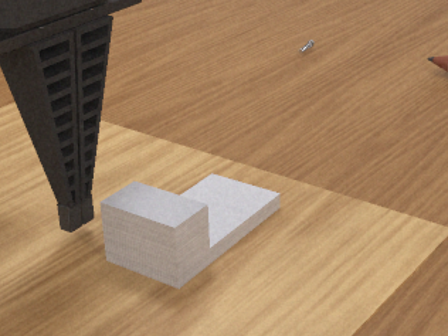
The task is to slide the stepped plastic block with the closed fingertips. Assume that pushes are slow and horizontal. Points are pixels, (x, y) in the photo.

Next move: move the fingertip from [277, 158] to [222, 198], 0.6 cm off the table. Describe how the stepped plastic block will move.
It slides along with almost no turn.
